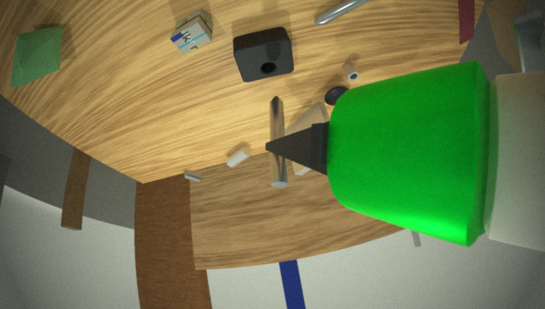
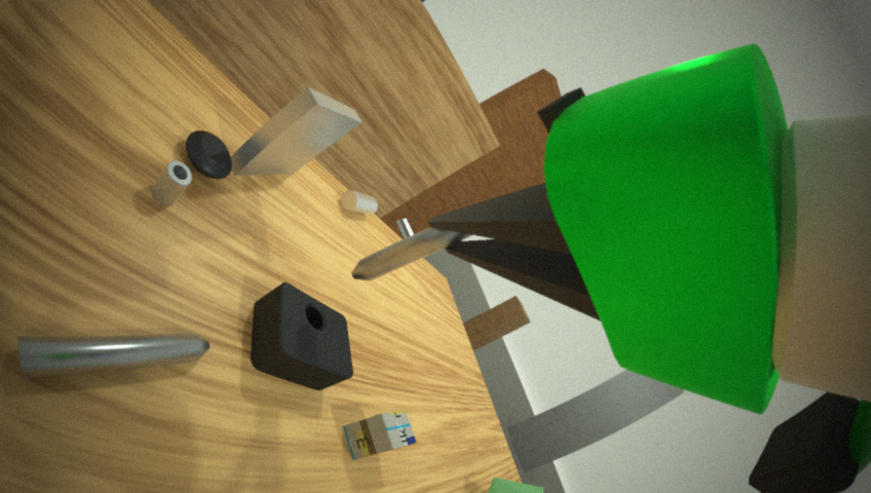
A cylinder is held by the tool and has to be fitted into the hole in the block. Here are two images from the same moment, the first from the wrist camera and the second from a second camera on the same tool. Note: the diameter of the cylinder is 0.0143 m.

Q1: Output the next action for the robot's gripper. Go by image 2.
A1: Swing the cylinder's rear end 6 deg toward the top of the picture and 6 deg nearer to the camera, pivoting on its leading end. Move the cylinder 10.0 mm toward the bottom of the picture and 8.3 mm nearer to the camera. Then push it straight in.

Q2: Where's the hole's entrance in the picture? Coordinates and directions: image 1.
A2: (268, 68)

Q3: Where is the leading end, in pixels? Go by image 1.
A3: (276, 97)

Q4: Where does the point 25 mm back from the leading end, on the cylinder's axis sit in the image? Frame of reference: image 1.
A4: (276, 116)

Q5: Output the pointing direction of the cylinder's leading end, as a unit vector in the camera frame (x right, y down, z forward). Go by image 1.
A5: [-0.02, -0.90, 0.44]

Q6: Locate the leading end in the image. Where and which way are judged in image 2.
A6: (353, 275)

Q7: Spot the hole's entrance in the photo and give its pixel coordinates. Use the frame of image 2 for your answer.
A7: (316, 316)

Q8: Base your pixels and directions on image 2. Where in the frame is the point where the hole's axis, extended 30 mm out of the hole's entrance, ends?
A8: (352, 296)

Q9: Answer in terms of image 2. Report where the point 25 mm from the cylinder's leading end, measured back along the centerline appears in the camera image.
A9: (390, 258)

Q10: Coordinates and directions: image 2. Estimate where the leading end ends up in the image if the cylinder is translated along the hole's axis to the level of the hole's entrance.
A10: (314, 299)

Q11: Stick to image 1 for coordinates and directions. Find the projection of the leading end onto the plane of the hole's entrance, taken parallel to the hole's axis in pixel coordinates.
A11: (271, 76)
